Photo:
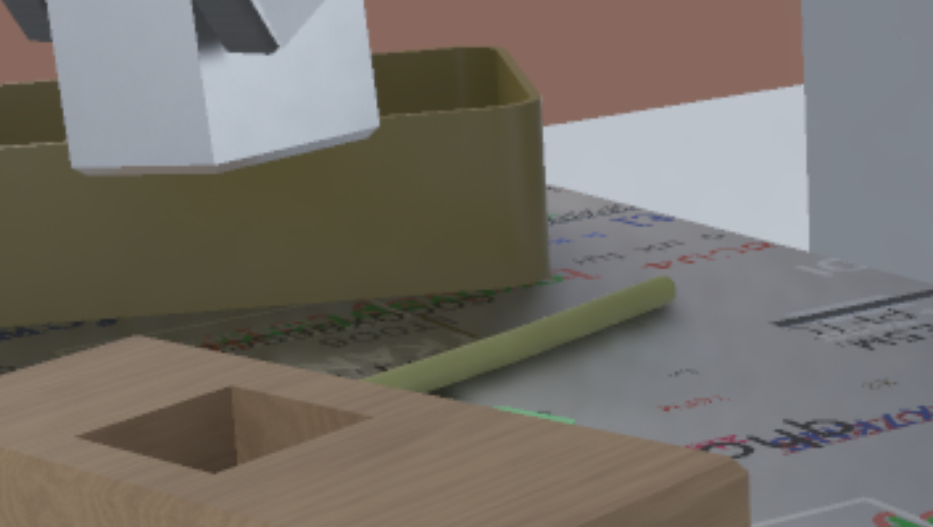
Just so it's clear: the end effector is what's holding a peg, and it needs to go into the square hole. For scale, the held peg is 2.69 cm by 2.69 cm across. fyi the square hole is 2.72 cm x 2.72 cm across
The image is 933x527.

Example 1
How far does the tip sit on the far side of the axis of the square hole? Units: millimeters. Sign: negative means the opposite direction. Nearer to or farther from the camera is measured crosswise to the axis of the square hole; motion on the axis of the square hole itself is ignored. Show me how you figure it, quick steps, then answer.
Tip at (226, 156), square hole at (223, 427)
Gap along the axis ≈ 35.4 mm
Pushed straight in, it lands at (249, 433)
Its miss has a component of 8.8 px toward the camera
Scale that way ≈ 2.28 px/mm
Offset = 8.8 / 2.28 = 3.9 mm
So: -3.9
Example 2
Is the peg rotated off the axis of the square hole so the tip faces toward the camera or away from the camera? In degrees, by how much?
toward, 4°
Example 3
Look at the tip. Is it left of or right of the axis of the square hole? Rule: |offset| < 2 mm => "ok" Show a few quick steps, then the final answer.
Tip at (226, 156), square hole at (223, 427)
Gap along the axis ≈ 35.4 mm
Pushed straight in, it lands at (249, 433)
Its miss has a component of 26.2 px right
Scale that way ≈ 7.92 px/mm
Offset = 26.2 / 7.92 = 3.3 mm
So: right
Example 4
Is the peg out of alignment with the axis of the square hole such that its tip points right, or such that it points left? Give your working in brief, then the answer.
Tip at (226, 156)
10 mm back along its center line: (214, 75)
If it were straight, that would be at (219, 75)
The difference has a component of 4.4 px left
At about 8.23 px/mm, that's 4.4 / 8.23 = 0.5 mm
Its tail end leans asin(0.5 / 10) = 3° that way, so its tip points right
So: right
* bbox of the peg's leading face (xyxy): [86, 137, 367, 175]
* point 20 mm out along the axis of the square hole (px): (209, 274)
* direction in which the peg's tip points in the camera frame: [0.14, 0.98, 0.14]
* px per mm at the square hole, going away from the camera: 2.2
